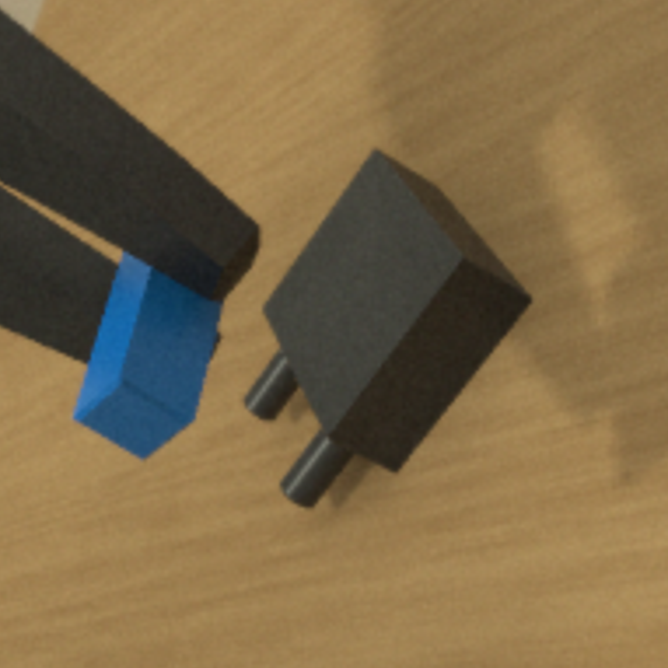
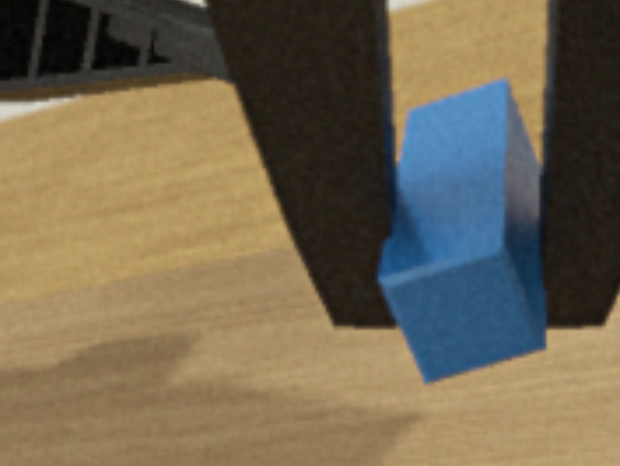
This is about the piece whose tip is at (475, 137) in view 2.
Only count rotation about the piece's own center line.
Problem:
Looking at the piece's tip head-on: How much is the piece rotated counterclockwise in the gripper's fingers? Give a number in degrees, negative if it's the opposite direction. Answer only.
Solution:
-20

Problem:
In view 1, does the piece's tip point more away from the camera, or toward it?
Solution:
toward
